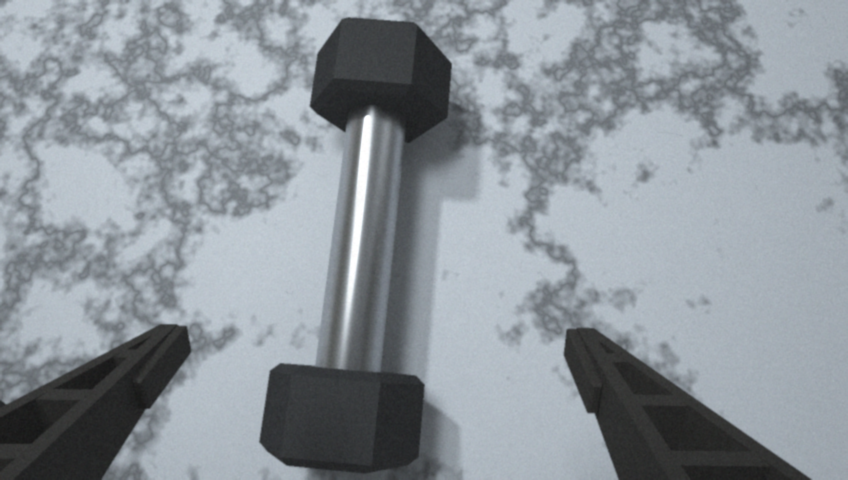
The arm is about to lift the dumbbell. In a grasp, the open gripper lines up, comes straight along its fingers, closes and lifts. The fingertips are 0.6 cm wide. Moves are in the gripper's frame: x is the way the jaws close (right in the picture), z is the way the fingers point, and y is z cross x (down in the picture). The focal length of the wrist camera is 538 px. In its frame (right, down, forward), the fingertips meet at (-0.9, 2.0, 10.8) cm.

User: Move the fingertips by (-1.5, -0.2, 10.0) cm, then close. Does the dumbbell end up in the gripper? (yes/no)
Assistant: no

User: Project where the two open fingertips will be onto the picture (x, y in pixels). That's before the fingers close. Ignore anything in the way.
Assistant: (260, 188) and (461, 189)

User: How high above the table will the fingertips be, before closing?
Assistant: 3.7 cm
